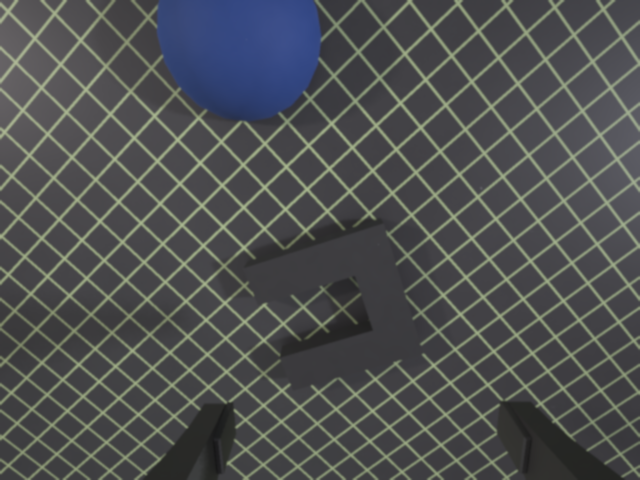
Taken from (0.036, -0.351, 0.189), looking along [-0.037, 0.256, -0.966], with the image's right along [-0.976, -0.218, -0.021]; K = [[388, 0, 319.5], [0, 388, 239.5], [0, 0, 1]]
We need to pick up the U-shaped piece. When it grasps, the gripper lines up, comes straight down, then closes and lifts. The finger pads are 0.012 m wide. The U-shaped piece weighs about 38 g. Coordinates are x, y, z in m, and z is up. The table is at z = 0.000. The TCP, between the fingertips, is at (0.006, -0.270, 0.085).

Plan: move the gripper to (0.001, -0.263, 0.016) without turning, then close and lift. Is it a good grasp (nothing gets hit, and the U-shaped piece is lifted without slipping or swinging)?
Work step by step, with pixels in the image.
Open fingertips: (275, 334) and (442, 333)
Their height above the table: 0.016 m
Way in: clear.
Between the pads: nothing. They close 0.005 m short of it.
Answer: No
